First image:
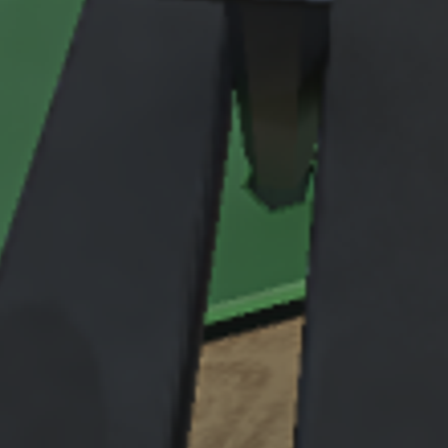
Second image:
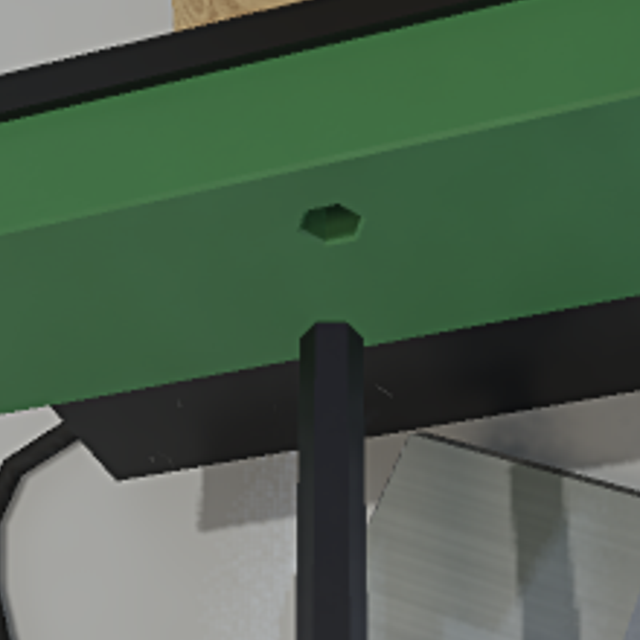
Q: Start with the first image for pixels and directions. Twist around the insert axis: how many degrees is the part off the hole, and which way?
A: 19°, clockwise

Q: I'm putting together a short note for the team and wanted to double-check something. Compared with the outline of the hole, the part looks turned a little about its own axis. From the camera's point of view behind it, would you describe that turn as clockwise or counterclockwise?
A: Clockwise
